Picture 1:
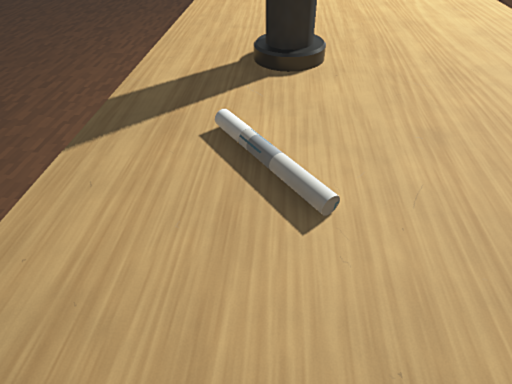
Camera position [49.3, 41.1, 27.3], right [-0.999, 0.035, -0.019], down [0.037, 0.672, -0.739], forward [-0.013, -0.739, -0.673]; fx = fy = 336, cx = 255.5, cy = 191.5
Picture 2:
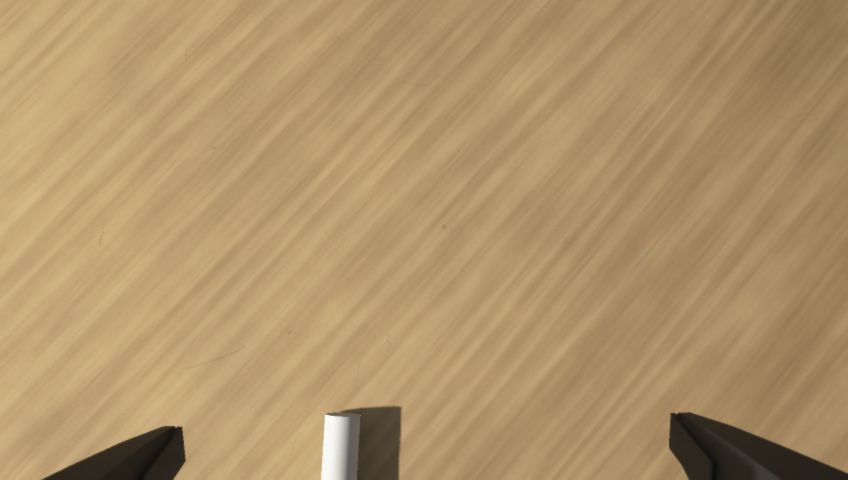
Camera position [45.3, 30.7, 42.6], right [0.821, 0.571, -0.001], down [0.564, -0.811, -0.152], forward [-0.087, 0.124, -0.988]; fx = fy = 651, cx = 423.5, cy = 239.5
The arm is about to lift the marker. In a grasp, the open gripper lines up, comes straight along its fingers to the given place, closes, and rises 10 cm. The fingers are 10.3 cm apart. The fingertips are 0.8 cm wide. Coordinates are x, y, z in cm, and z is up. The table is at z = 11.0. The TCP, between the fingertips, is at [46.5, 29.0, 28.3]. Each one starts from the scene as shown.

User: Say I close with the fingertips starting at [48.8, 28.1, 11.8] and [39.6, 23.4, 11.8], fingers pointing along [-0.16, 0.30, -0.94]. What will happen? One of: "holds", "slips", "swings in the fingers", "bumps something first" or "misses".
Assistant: holds

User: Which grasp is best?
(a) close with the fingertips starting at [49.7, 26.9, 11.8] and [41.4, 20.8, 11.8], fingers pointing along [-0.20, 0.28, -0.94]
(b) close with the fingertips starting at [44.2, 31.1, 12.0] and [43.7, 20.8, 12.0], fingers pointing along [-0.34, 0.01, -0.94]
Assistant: (a)

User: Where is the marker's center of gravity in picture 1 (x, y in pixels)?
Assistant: [267, 154]

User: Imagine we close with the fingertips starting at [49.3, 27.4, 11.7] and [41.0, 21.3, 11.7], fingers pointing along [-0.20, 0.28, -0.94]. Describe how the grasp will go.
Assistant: It's held firmly, and lifts cleanly.

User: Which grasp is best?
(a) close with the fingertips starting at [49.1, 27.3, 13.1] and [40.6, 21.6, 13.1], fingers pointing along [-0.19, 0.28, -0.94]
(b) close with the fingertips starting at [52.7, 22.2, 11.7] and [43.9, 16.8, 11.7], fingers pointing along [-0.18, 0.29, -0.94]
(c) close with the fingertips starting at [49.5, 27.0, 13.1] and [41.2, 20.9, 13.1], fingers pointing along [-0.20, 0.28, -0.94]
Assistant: (b)
